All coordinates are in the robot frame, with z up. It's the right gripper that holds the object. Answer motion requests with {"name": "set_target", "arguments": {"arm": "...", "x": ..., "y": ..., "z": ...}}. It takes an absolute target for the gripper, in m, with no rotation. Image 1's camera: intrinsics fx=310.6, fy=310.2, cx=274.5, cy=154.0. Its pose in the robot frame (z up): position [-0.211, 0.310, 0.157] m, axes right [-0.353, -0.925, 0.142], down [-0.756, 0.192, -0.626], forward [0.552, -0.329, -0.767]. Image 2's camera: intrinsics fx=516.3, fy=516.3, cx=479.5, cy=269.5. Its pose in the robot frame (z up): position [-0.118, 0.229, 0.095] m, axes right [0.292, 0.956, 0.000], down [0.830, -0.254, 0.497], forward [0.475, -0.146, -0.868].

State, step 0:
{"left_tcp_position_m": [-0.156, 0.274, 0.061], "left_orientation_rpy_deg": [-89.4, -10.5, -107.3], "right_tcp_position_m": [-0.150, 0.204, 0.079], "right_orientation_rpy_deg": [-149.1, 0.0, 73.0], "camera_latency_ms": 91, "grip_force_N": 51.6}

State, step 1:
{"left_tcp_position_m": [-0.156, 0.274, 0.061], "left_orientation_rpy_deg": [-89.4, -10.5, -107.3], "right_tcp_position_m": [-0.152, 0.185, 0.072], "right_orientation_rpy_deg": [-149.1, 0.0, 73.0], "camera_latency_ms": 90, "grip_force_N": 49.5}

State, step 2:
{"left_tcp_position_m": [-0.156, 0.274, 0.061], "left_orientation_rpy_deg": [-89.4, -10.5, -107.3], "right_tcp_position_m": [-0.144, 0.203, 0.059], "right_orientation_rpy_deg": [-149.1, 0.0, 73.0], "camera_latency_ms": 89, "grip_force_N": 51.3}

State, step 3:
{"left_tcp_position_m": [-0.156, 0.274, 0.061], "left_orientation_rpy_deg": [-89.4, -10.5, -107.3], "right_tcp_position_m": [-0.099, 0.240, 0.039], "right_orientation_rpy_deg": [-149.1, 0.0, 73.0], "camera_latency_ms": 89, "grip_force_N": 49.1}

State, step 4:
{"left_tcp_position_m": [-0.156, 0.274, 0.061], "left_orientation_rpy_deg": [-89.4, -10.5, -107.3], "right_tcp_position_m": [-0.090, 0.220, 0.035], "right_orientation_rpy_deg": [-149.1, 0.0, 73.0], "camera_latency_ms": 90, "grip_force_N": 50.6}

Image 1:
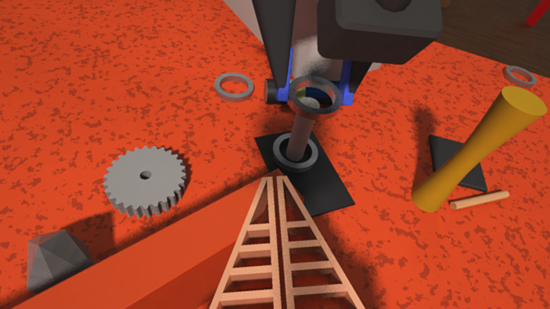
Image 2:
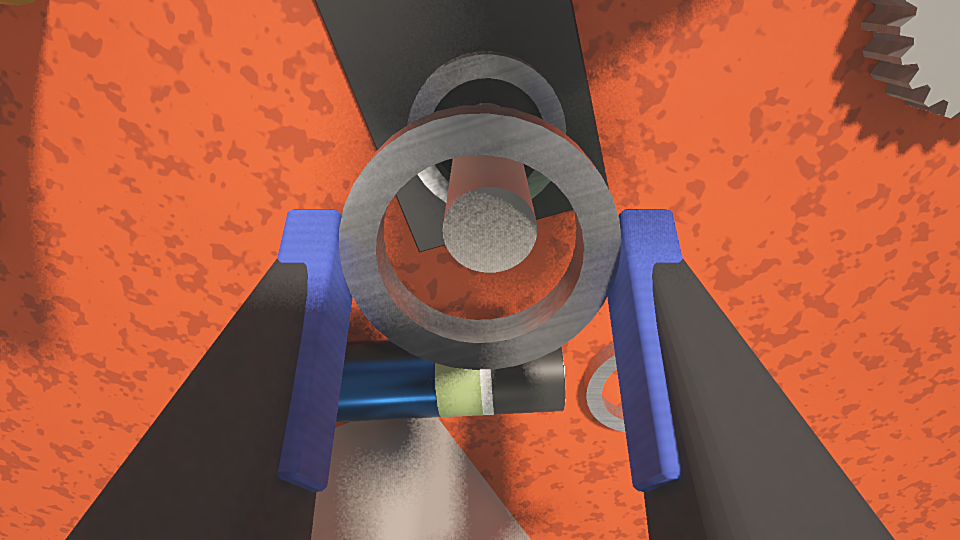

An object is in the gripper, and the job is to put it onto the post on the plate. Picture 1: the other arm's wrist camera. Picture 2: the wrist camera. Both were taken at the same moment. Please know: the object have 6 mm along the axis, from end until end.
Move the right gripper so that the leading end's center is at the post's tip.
{"name": "set_target", "arguments": {"arm": "right", "x": -0.089, "y": 0.221, "z": 0.032}}
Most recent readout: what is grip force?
50.6 N
